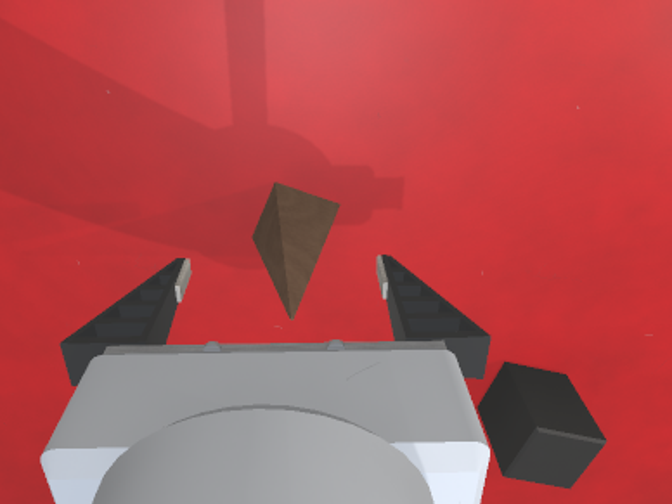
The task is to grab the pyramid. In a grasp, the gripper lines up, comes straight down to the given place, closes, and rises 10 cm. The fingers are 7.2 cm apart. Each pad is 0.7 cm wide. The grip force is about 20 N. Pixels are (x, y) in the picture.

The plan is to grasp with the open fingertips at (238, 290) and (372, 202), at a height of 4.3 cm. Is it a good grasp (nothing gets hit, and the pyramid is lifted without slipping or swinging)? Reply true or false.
false
